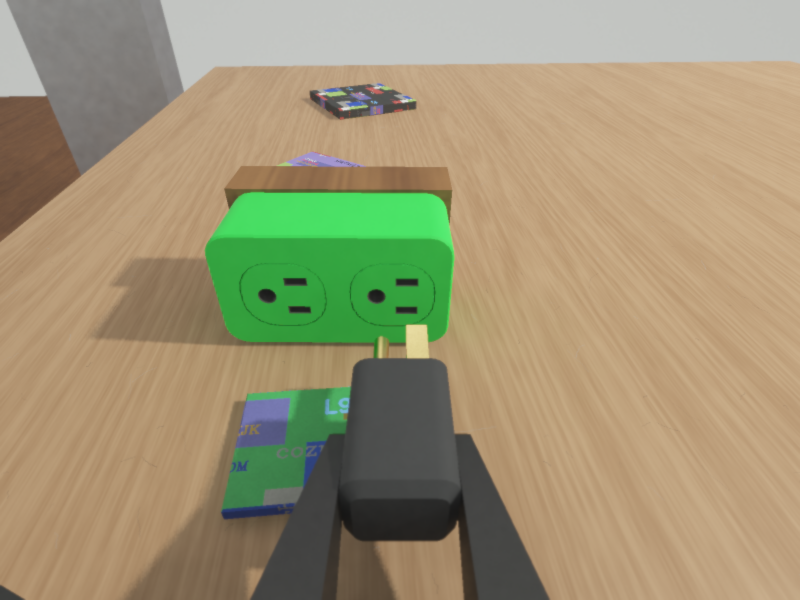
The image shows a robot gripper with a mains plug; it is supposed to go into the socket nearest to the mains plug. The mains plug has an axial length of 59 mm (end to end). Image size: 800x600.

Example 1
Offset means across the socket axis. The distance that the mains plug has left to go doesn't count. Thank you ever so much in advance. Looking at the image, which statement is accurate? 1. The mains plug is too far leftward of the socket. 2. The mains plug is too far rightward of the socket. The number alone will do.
2

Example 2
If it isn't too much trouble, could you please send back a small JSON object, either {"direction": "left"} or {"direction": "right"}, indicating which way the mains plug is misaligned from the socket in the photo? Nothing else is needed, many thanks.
{"direction": "right"}
